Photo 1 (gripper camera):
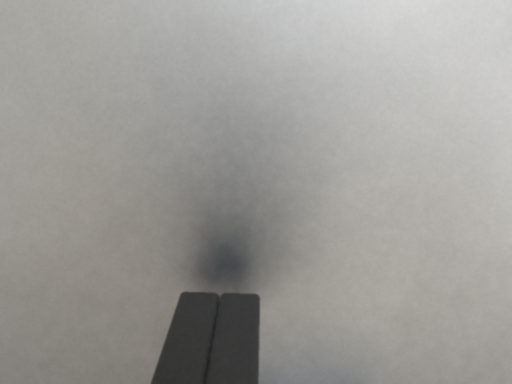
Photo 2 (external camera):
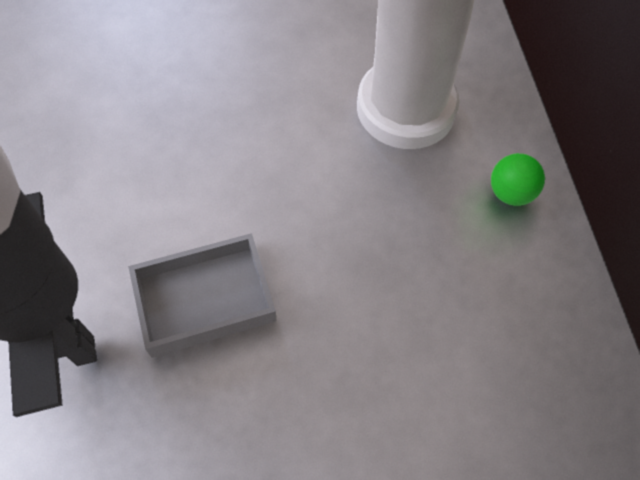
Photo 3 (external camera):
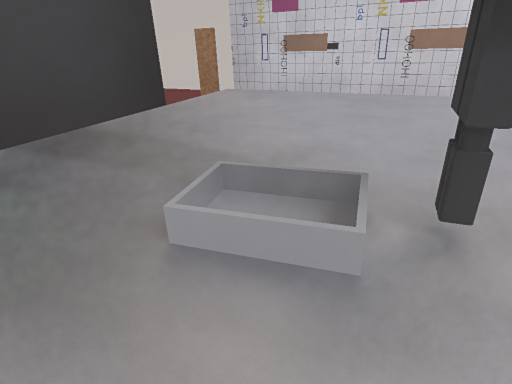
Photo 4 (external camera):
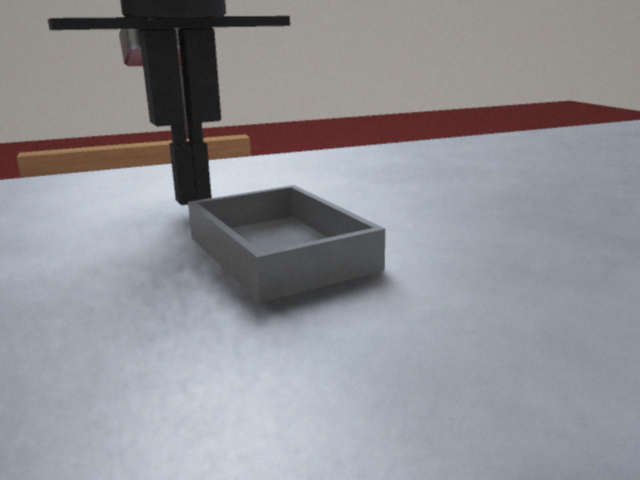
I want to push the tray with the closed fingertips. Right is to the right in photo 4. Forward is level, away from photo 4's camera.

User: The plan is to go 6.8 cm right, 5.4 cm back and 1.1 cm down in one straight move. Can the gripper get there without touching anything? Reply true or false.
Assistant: false
